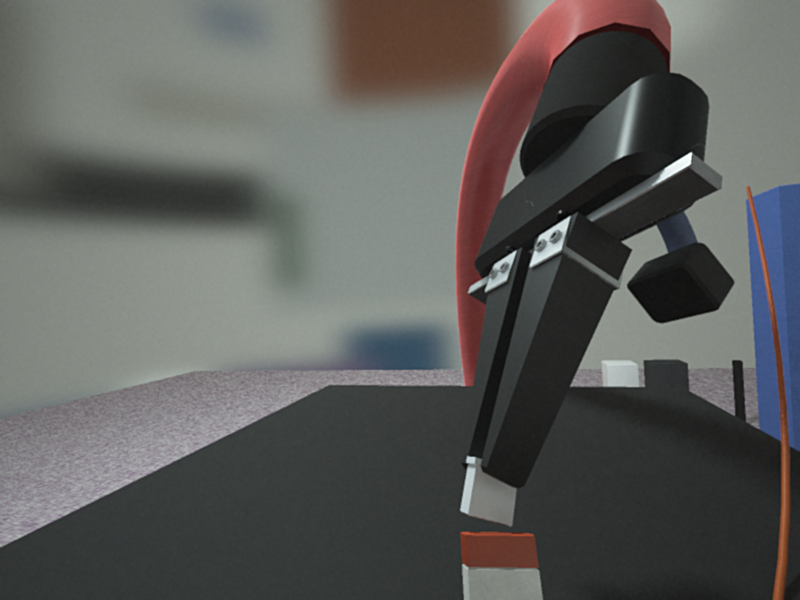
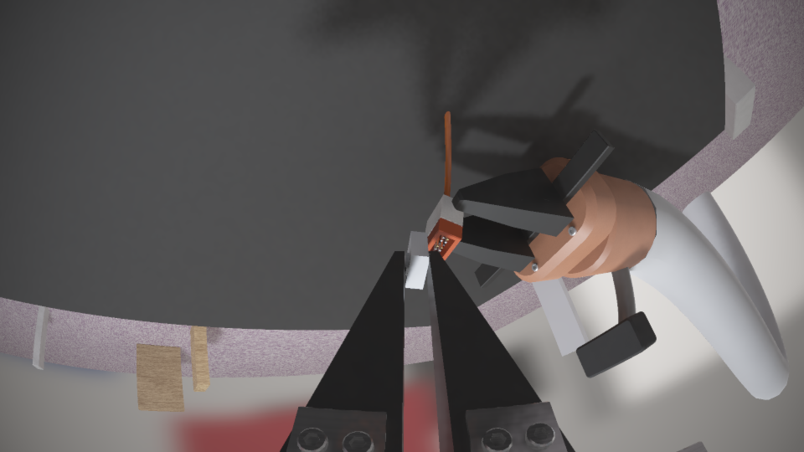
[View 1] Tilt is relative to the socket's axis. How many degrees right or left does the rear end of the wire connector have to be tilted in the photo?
14° left.
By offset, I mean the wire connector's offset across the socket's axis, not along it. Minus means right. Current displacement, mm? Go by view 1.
3 mm
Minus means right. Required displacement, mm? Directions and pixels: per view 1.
-3 mm
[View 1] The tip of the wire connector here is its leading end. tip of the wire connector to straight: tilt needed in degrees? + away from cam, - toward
-3°
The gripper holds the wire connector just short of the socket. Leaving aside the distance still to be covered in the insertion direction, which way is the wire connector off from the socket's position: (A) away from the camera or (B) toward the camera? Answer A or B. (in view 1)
A
